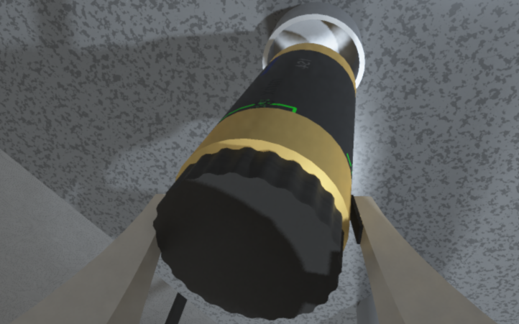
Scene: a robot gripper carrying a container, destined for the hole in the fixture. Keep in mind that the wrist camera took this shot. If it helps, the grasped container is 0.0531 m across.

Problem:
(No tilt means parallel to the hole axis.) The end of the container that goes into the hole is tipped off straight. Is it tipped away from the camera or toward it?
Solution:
away
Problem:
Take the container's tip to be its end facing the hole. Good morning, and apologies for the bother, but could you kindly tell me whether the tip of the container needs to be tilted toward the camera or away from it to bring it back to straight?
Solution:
Toward
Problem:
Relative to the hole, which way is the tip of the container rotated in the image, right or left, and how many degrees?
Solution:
Right, 5 degrees
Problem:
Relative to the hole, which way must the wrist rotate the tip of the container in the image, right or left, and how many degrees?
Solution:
Left, 5 degrees
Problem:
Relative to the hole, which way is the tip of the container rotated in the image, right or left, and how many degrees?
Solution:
Right, 5 degrees
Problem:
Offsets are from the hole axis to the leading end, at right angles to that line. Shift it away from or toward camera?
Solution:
Toward
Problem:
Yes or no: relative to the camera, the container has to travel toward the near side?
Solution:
Yes
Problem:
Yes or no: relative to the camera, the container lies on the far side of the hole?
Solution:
Yes
